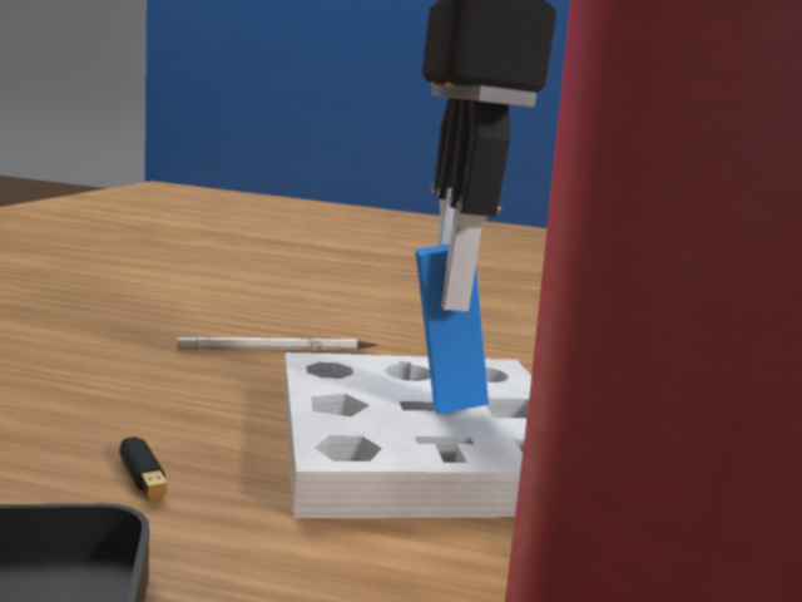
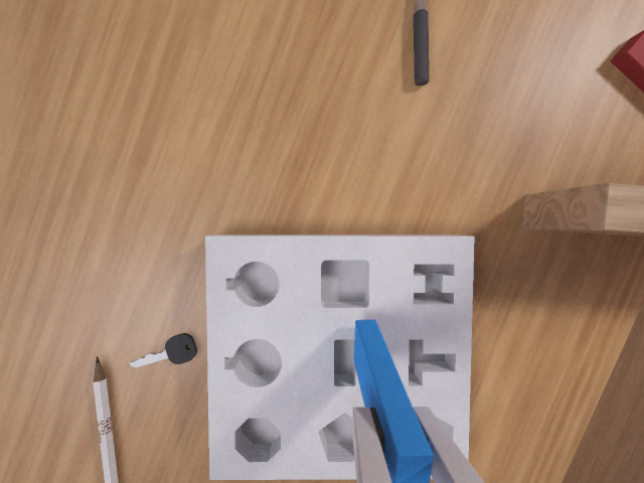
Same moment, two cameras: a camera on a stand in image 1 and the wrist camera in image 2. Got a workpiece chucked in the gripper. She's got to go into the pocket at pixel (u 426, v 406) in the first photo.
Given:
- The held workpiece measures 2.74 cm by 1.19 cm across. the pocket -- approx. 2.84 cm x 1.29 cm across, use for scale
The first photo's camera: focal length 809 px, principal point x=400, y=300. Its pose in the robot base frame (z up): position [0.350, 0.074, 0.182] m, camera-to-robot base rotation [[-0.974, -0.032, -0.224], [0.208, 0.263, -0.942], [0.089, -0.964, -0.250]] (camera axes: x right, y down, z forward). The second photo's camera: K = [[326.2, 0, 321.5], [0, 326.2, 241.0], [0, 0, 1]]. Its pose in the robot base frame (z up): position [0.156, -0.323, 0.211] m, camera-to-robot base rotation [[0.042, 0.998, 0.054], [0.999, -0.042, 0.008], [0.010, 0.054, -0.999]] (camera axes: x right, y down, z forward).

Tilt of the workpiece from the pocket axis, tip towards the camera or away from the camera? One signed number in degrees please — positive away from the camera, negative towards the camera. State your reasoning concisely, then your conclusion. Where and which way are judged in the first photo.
If it were straight, the workpiece would be seen about 69° from end-on
It's seen about 63° from end-on
Its tail end leans 69 - 63 = 6° towards the camera, so its tip points away from the camera
Answer: 6
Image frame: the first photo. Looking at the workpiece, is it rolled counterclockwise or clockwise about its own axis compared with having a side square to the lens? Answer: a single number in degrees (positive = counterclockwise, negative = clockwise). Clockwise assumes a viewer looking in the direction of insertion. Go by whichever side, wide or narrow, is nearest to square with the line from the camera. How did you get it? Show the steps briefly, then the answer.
Across its tip, its midline runs from x=435, y=409 to x=486, y=400
Square to the camera, that would run from x=434, y=407 to x=487, y=402
So it's rolled about 11° counterclockwise
Answer: 11
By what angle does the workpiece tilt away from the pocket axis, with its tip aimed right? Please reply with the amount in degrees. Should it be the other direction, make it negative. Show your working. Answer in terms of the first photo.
Tip at x=461, y=404
50 mm back along its center line: x=451, y=314
If it were straight, that would be at x=471, y=312
The difference has a component of 19.9 px left
At about 2.01 px/mm, that's 19.9 / 2.01 = 9.9 mm
Its tail end leans asin(9.9 / 50) = 11° that way, so its tip points right
Answer: 11
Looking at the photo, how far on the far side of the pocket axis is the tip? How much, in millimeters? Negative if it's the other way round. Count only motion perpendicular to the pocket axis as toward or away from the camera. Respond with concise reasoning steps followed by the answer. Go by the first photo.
The first photo: tip at x=461, y=404, pocket at x=426, y=406
The second photo: tip at x=364, y=340, pocket at x=344, y=363
Let g be the gap along the axis, d the offset away from the first photo's camera, and s the offset to the right in the first photo
s ≈ 17.7 mm
In the first photo it looks 2.6 mm out along the axis: 0.93 g + 0.37 d - 0.01 s = 2.6
In the second photo it looks 13.5 mm across the axis (right is positive): -0.9 d + 0.43 s = 13.5
Solving: g = 5.6 mm, d = -6.5 mm
Answer: -6.5
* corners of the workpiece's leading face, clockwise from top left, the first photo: x=432, y=404, x=483, y=395, x=489, y=405, x=437, y=414
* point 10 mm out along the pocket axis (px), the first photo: x=428, y=388
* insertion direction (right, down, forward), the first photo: [-0.09, 0.96, 0.25]
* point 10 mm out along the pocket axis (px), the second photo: x=346, y=370
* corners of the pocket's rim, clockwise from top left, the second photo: x=334, y=339, x=355, y=339, x=355, y=386, x=333, y=386
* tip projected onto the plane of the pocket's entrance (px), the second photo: x=363, y=337
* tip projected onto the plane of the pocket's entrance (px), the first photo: x=459, y=414
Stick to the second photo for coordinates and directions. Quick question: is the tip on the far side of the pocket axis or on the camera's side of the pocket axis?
camera's side
